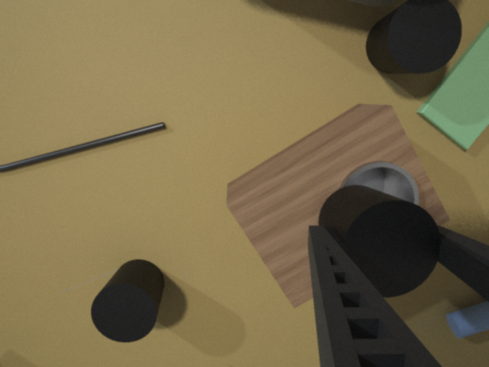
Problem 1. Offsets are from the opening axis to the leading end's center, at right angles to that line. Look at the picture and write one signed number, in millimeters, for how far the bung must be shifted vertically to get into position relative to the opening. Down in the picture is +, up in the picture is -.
-2.7 mm
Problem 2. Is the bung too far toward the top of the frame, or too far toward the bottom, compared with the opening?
Too far toward the bottom
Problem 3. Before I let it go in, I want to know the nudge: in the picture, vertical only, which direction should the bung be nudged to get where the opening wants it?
Up
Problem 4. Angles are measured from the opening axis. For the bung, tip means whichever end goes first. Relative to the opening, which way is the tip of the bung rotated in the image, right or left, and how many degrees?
Left, 3 degrees
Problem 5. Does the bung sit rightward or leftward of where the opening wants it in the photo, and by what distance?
Leftward, 13.5 mm
